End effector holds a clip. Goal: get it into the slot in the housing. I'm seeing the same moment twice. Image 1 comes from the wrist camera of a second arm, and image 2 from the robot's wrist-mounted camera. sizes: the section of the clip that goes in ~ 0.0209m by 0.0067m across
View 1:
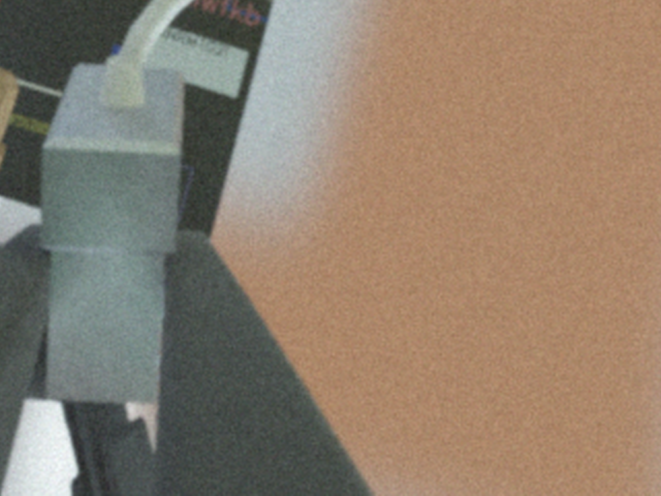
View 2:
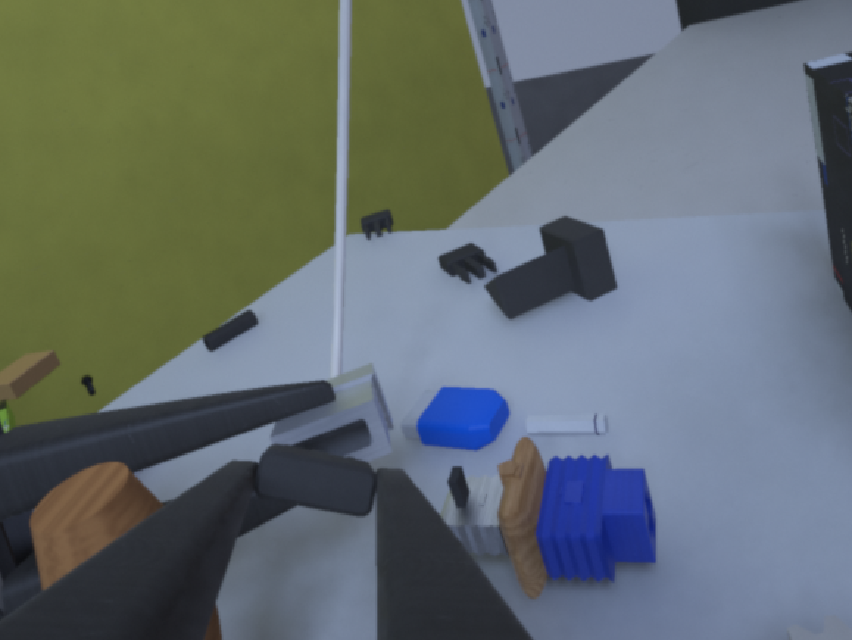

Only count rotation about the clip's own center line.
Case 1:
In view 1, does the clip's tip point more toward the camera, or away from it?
toward

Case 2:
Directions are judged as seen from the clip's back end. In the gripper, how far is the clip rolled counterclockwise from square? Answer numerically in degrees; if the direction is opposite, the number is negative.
-7.7

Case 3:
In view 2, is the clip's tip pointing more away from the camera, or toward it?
away

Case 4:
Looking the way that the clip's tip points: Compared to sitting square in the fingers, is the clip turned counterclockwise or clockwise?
clockwise
